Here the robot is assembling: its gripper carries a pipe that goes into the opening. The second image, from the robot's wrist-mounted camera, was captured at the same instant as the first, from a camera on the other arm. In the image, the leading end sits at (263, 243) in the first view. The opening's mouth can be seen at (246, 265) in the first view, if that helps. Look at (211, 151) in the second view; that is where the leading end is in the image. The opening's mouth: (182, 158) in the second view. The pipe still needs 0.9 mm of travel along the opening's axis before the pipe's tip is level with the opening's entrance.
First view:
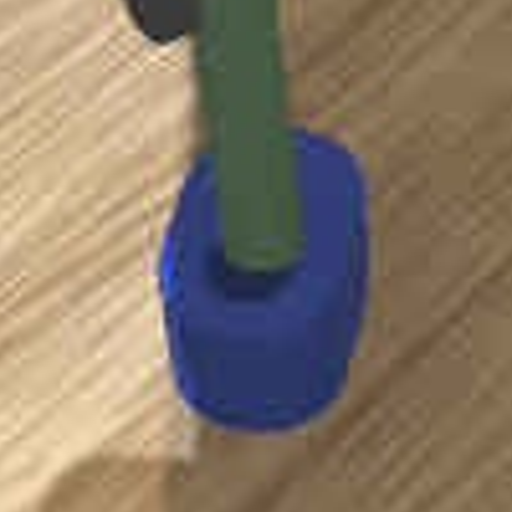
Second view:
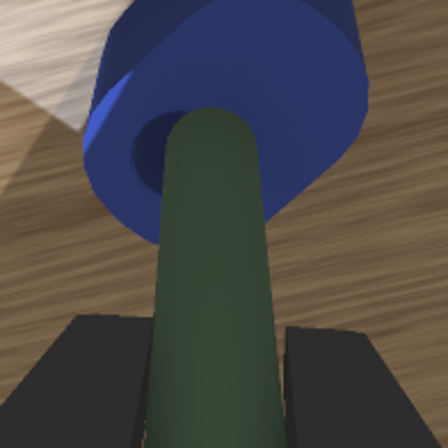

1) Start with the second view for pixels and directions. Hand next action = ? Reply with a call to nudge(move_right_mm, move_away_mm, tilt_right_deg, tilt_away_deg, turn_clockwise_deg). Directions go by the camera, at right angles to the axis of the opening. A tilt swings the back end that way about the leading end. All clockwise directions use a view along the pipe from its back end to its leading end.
nudge(-3.5, 1.7, -1, 8, 0)
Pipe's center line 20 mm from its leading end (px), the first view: (249, 137)
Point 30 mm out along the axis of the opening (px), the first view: (233, 124)
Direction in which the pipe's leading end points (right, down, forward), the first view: [0.07, 0.67, 0.74]
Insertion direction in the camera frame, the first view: [0.03, 0.57, 0.82]
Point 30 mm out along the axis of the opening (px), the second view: (170, 309)
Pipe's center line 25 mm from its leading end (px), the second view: (212, 244)
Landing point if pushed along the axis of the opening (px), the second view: (211, 147)
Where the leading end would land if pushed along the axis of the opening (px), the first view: (264, 246)
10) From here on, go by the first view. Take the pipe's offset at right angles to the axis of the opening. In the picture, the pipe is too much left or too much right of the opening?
Too much right
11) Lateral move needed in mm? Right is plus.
-3 mm
